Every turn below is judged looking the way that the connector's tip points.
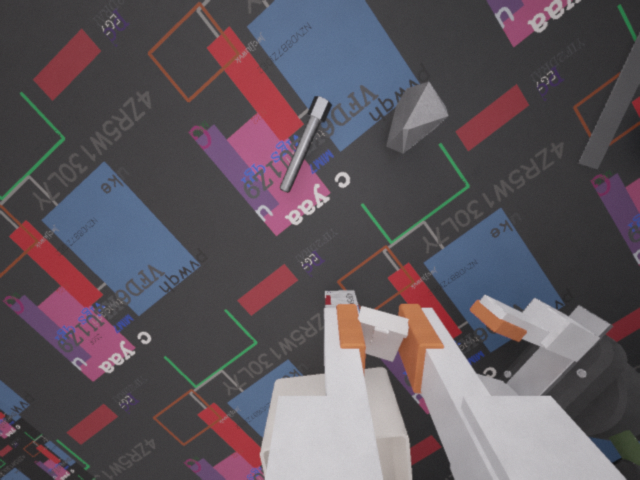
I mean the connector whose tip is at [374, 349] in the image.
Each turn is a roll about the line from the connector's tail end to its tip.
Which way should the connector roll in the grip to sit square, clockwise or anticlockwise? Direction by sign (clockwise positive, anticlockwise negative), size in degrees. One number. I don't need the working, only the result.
-18
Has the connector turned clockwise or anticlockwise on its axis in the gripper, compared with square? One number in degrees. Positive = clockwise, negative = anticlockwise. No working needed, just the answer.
+18
